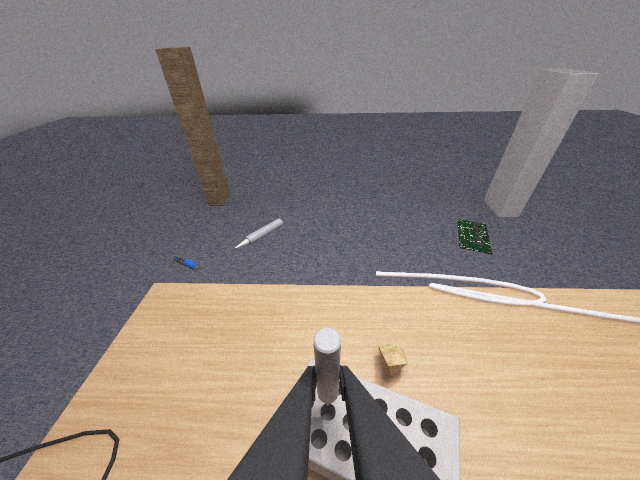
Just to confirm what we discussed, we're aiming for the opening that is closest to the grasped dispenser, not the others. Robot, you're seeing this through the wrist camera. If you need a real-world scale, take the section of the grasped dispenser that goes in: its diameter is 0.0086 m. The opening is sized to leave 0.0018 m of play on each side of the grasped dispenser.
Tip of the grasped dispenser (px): (328, 404)
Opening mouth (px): (328, 411)
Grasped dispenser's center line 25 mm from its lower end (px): (327, 390)
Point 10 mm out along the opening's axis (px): (328, 407)
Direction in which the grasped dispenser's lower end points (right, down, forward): [0.02, 0.78, 0.62]
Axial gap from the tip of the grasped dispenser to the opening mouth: 11.5 mm
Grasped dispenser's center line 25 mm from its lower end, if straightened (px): (328, 391)
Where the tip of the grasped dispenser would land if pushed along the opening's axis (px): (328, 409)
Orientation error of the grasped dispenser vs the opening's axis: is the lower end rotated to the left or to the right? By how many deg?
0 degrees
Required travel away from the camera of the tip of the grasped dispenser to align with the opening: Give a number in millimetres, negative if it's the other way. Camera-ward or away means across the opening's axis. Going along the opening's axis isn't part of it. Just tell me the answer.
-1.3
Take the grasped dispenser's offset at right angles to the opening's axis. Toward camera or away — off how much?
1.3 mm away from the camera.
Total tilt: 0 degrees
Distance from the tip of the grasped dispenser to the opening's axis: 1.3 mm
